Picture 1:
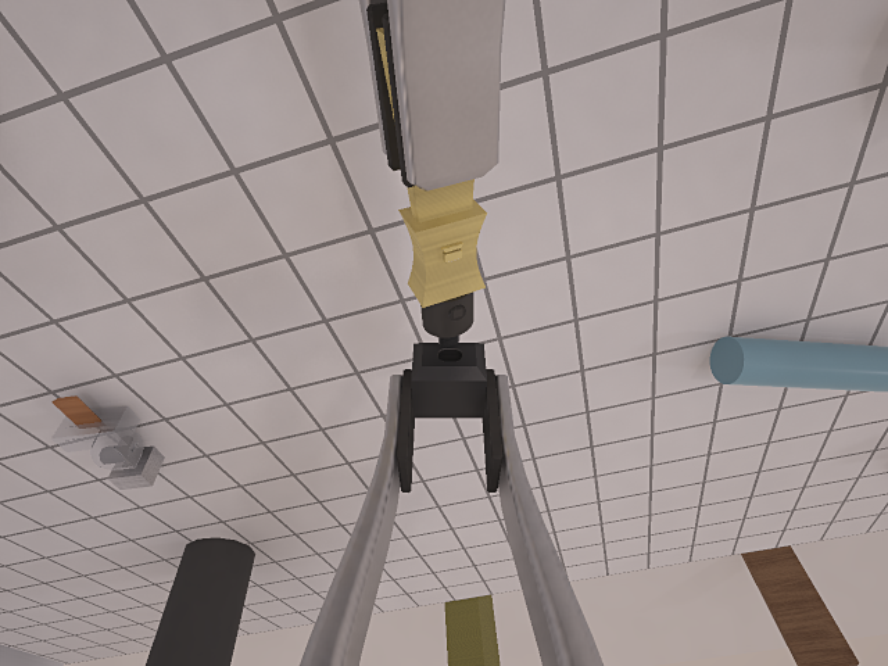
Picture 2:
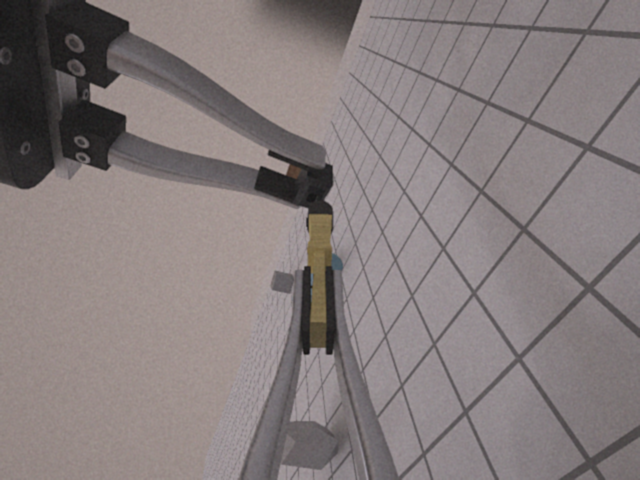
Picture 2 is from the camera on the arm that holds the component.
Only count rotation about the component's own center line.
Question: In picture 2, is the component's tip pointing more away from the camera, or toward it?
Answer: Away
